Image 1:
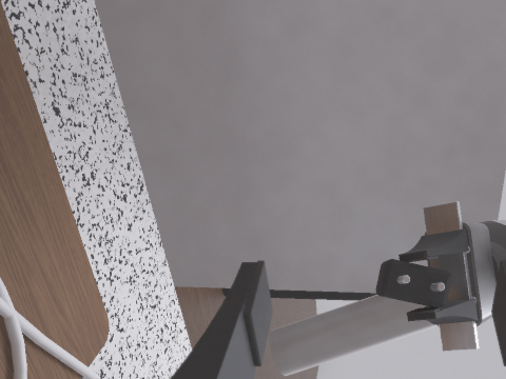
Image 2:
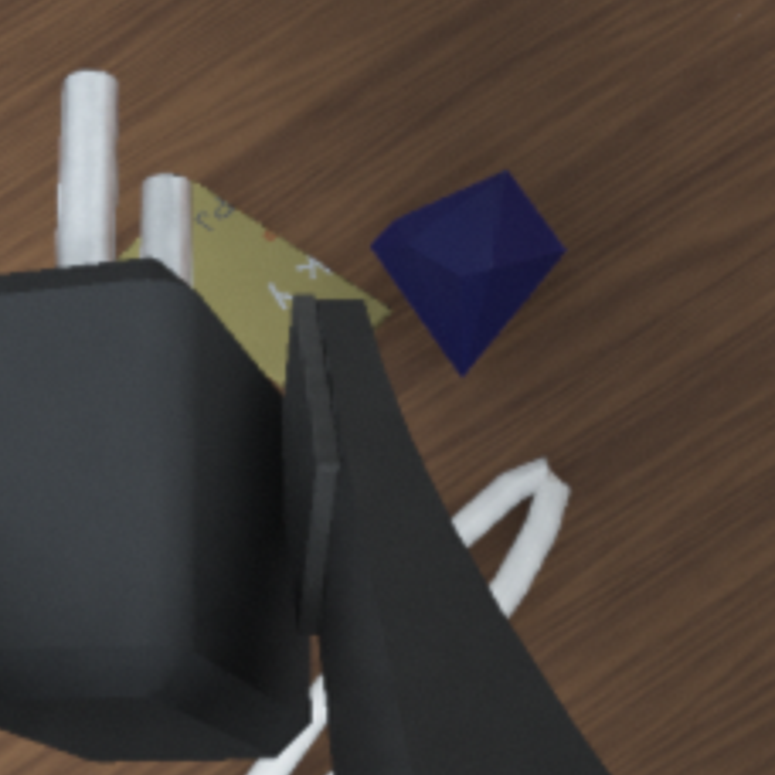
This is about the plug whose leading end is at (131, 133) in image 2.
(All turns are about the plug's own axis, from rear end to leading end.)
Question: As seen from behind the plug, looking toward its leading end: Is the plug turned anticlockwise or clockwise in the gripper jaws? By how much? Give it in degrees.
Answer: Anticlockwise, 20°
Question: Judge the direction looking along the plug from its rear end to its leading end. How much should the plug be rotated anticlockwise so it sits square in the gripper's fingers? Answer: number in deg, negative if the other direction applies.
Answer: -20
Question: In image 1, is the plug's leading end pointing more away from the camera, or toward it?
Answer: Toward
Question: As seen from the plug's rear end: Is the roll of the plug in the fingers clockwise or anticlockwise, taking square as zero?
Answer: Anticlockwise
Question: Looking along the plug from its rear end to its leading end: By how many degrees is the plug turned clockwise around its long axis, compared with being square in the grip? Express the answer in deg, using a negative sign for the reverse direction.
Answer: -20
